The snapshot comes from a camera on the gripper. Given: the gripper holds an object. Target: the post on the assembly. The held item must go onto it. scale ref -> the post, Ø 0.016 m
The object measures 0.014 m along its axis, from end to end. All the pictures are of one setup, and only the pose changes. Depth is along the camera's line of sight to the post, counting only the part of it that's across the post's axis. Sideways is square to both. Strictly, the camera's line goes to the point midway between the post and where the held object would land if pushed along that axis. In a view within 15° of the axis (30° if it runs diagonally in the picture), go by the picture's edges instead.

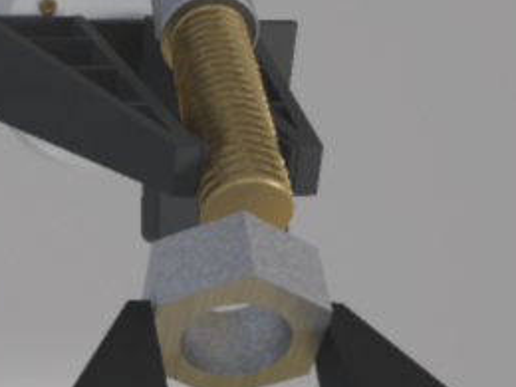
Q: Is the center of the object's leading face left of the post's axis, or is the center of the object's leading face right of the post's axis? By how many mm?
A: 5 mm left
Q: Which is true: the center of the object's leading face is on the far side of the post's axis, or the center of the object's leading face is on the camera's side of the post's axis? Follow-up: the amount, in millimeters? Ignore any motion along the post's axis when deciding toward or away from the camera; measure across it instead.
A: 1 mm to the far side
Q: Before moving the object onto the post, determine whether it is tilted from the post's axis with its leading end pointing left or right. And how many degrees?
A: 2 deg right
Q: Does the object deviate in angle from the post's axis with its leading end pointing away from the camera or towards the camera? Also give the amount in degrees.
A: 1 deg towards
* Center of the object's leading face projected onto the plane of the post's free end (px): [216, 226]
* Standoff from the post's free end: 12 mm

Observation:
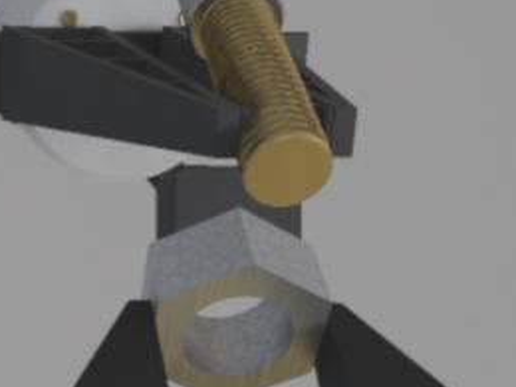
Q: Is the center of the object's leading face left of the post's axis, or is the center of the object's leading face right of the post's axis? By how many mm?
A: 15 mm left
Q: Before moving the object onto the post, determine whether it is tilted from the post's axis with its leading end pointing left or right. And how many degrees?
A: 0 deg
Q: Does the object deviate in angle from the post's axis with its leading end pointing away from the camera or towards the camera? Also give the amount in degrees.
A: 0 deg
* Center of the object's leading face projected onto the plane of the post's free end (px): [202, 196]
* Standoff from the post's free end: 22 mm

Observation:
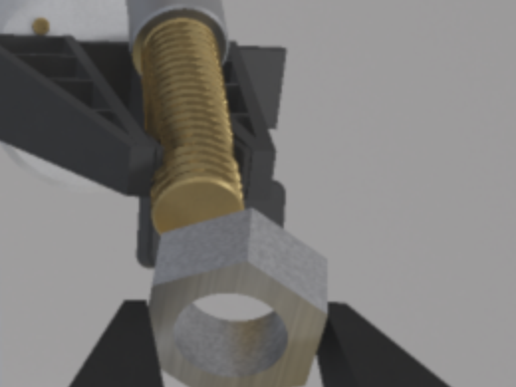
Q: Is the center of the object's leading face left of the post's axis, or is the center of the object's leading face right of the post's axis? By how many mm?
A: 5 mm right
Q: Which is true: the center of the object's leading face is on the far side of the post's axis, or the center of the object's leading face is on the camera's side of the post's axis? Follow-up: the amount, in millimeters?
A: 3 mm to the far side
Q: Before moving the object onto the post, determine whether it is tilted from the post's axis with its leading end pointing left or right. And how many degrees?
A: 8 deg right
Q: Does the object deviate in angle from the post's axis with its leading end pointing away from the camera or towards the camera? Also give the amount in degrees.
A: 5 deg away
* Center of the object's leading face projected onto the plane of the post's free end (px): [227, 224]
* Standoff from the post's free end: 14 mm
